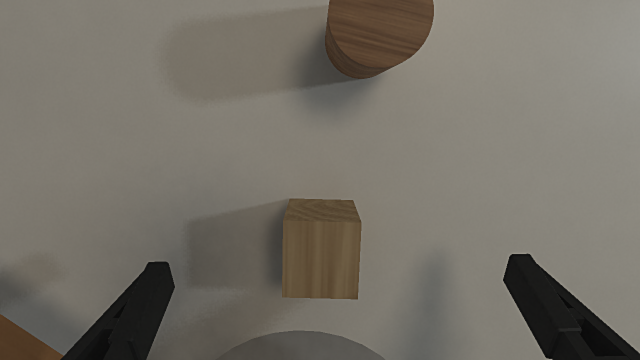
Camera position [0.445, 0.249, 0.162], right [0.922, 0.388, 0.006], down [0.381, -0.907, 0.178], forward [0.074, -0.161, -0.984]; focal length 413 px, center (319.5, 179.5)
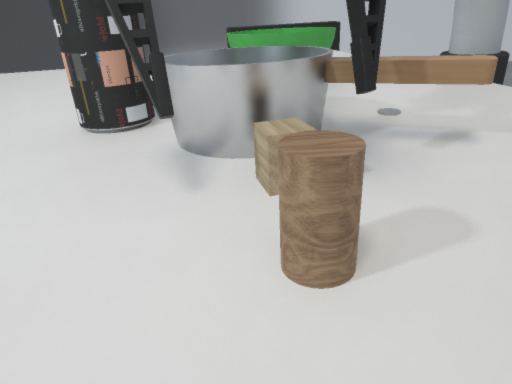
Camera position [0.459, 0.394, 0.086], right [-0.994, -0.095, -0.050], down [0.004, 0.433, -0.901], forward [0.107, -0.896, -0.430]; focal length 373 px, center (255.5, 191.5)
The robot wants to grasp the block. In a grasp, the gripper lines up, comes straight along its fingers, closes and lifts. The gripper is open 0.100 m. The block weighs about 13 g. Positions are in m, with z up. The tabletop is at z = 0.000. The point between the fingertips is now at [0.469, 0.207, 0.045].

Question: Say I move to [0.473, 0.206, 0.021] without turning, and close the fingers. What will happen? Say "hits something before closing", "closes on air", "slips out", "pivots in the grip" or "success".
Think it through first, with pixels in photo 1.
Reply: Open fingertips: [205, 251] and [483, 245]
Their height above the table: 0.021 m
Way in: clear.
The fingers overlap it by 0.014 m from their tips.
Width at the pads: 0.026 m
Once gripped, the pads press on it head-on.
Weight: about 13 g
Center of mass: [320, 244]
The pads can hold that.
Answer: success

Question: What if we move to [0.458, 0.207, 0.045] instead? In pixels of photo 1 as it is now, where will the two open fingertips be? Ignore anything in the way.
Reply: [136, 260] and [471, 253]

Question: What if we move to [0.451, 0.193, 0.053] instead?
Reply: [85, 303] and [438, 296]

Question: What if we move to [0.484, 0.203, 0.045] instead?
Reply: [215, 303] and [543, 296]

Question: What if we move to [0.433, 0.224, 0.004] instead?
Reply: [133, 158] and [393, 152]

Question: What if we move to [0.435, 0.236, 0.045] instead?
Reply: [91, 138] and [445, 130]

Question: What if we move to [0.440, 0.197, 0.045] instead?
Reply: [68, 267] and [402, 260]

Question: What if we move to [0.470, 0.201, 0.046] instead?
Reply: [167, 293] and [499, 285]
